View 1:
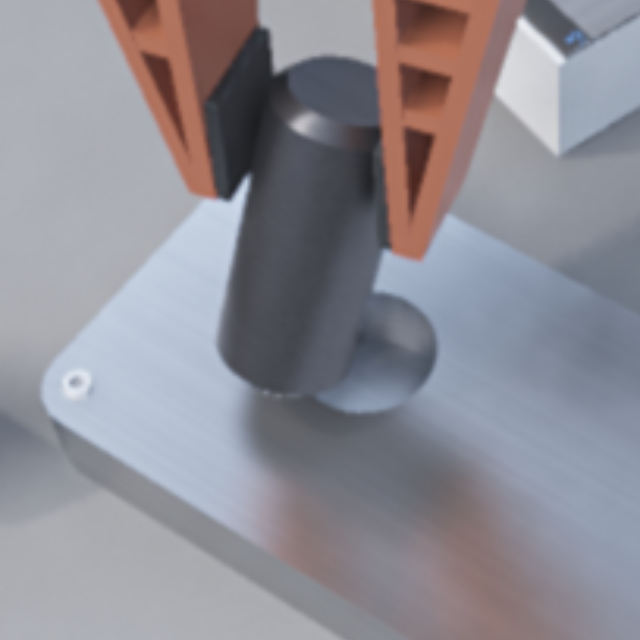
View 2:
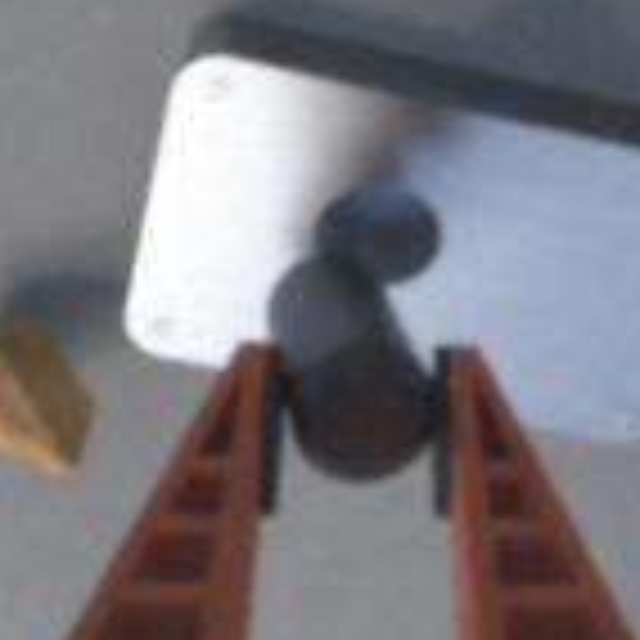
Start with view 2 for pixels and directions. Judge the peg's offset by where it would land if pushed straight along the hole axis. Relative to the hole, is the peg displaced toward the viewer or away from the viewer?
Away from the viewer
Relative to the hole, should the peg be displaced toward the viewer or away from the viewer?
Toward the viewer
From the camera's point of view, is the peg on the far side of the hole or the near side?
The far side
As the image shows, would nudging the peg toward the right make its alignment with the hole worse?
No
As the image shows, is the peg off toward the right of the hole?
No
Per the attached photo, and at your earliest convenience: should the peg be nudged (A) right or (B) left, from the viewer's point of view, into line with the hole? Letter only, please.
A
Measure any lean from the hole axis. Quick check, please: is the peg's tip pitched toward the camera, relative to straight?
No
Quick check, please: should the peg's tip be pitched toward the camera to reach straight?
Yes
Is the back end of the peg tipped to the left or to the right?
right
